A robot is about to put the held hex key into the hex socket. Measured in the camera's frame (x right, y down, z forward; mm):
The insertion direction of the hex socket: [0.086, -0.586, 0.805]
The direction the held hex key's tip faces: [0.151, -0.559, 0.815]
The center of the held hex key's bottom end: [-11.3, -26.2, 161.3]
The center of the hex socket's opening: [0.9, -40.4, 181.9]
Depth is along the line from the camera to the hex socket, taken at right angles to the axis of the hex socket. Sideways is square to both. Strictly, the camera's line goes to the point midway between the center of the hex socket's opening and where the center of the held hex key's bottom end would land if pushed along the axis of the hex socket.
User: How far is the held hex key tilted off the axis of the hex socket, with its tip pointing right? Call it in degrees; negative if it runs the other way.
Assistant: 4
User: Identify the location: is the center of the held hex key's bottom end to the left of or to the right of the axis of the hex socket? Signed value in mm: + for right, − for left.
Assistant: -10
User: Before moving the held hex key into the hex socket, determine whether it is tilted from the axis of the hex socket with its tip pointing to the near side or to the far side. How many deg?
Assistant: 1 deg to the far side
